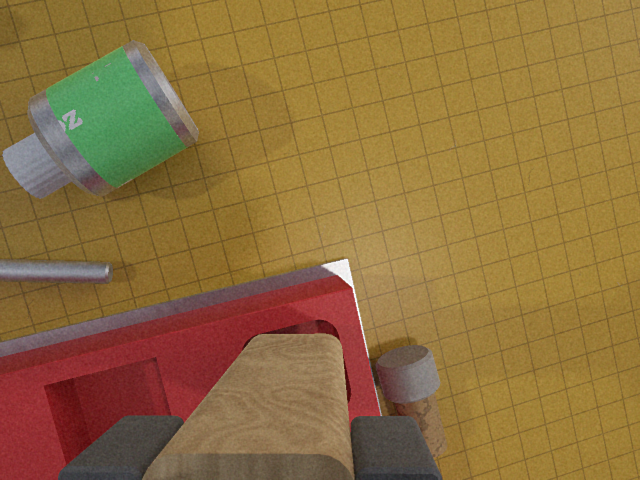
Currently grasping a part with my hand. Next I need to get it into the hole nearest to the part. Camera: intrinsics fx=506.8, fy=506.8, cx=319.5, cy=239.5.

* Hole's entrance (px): (297, 374)
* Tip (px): (295, 381)
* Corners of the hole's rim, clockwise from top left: (236, 339), (334, 314), (355, 408), (259, 434)
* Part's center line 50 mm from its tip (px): (271, 472)
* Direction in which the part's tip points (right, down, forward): [0.02, 0.00, 1.00]
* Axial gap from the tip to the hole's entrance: 11 mm
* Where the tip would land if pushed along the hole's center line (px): (291, 367)
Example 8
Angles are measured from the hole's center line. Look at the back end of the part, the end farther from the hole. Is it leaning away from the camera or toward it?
Toward it
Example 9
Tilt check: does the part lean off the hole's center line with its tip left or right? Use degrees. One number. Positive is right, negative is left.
8
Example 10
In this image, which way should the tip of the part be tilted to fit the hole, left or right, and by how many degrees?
Left, 8 degrees
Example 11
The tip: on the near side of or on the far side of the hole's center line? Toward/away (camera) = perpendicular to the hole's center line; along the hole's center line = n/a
Near side
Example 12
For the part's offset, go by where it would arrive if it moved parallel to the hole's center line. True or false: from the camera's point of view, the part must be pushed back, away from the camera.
True
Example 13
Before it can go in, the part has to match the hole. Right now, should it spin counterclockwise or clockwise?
counterclockwise
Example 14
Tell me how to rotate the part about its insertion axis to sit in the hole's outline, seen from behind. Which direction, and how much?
Counterclockwise, 13 degrees
